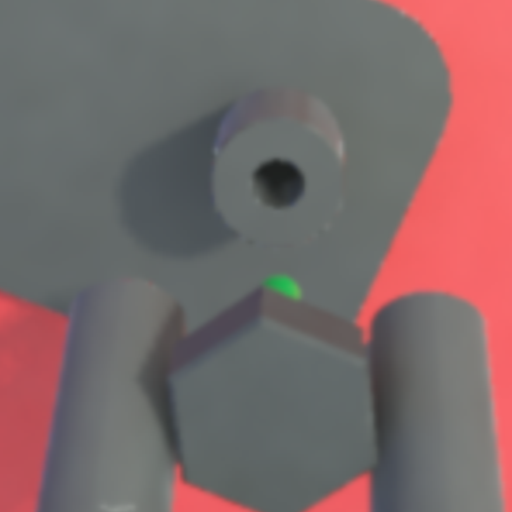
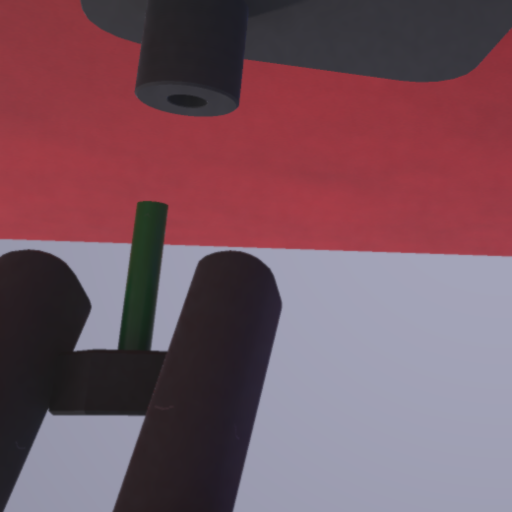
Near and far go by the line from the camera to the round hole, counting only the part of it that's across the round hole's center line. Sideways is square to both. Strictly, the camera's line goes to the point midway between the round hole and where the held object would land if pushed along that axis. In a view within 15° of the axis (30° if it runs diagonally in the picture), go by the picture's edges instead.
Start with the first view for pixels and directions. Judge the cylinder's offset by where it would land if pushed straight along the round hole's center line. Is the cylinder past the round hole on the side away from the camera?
Yes

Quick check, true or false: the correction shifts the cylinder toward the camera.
True

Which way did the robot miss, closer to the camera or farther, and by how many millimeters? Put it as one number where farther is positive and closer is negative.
+6.4 mm
